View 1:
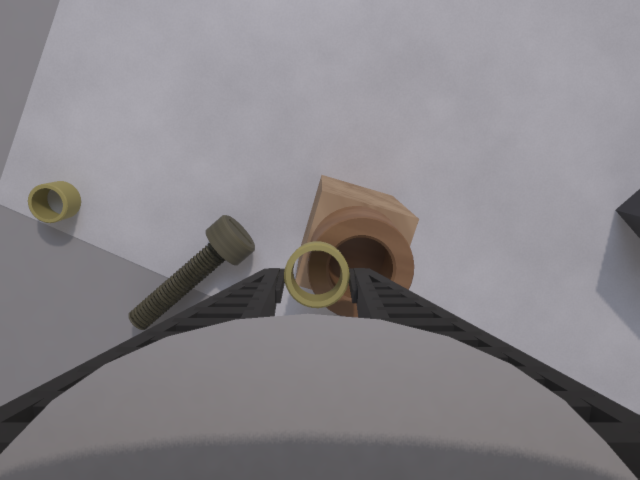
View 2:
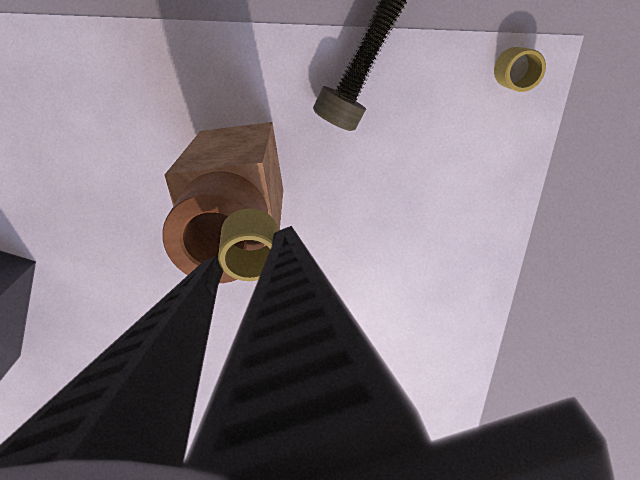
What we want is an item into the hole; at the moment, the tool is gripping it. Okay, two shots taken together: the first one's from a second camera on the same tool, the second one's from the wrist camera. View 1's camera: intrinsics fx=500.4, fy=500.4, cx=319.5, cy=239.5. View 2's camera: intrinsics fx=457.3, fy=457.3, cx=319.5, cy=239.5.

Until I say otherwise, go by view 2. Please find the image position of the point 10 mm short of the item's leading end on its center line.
[249, 251]

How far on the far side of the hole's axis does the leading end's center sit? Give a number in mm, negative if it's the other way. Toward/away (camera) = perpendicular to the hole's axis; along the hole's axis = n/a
-9

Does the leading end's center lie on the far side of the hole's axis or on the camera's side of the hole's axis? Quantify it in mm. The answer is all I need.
Camera's side, 9 mm

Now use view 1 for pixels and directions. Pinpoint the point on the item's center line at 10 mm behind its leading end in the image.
[316, 274]

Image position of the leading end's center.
[317, 271]

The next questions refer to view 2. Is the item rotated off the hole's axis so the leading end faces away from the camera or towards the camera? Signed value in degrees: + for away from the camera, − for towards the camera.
-8

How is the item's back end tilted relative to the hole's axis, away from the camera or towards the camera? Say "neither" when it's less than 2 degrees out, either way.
Away

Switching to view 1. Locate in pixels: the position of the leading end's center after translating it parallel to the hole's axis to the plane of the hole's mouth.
[317, 267]

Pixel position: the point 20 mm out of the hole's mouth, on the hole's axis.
[366, 288]

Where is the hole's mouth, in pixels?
[361, 269]

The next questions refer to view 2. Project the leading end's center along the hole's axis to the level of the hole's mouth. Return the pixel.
[251, 227]

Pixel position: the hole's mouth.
[213, 241]

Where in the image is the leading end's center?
[250, 232]

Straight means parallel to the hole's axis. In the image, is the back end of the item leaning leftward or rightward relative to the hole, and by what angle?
Rightward, 7°

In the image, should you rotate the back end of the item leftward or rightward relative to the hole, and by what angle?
Leftward, 7°
